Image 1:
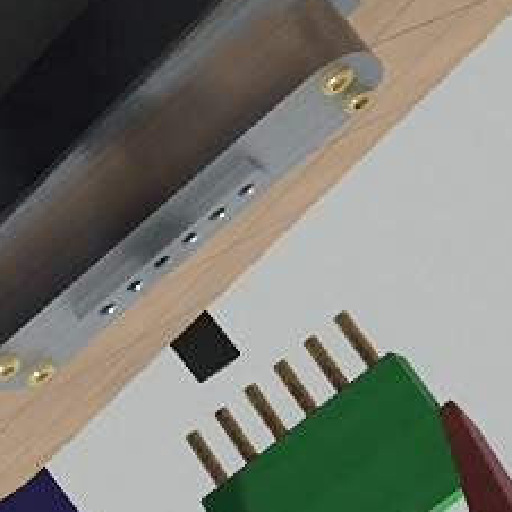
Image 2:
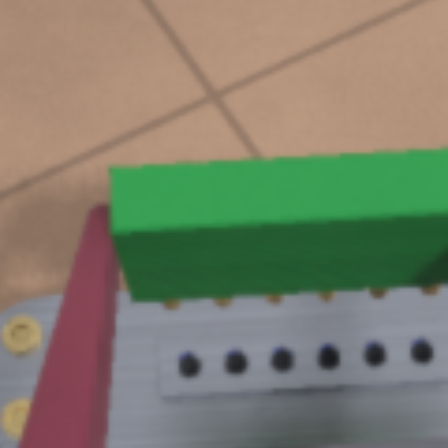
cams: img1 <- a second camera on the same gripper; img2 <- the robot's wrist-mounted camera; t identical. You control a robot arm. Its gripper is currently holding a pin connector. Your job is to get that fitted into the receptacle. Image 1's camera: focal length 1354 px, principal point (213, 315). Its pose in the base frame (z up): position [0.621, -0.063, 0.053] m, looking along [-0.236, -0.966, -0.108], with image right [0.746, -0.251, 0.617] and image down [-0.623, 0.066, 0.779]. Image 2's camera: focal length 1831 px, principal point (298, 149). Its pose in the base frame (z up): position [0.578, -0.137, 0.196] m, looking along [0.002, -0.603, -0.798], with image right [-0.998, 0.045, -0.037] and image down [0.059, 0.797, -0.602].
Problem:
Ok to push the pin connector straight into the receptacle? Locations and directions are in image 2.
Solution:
Yes. It's lined up and straight, so guide it straight in.
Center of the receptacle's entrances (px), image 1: (176, 251)
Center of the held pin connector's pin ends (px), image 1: (264, 376)
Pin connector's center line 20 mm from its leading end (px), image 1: (352, 502)
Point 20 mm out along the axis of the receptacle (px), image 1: (257, 367)
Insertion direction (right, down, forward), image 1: [-0.54, -0.77, 0.33]
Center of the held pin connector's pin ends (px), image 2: (300, 293)
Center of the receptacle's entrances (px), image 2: (305, 358)
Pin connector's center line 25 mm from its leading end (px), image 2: (295, 198)
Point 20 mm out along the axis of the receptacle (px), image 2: (301, 298)
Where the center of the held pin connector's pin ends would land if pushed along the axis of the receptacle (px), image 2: (305, 357)
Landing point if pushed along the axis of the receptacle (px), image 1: (176, 251)
